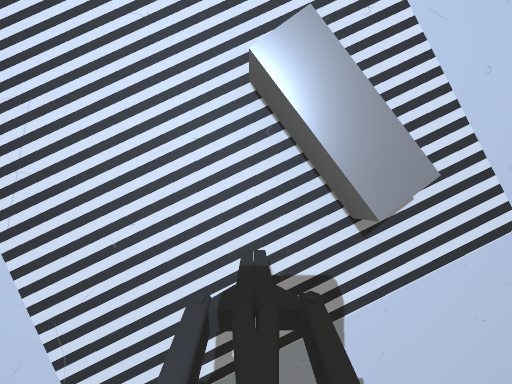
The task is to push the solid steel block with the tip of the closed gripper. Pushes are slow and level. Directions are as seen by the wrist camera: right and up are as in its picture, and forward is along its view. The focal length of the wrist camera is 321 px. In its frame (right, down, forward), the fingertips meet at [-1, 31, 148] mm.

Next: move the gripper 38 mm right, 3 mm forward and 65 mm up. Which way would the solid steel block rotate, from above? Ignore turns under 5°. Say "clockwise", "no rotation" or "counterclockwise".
no rotation

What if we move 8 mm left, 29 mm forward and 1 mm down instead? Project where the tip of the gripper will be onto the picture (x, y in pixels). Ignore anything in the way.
[239, 250]

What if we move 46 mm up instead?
[253, 159]
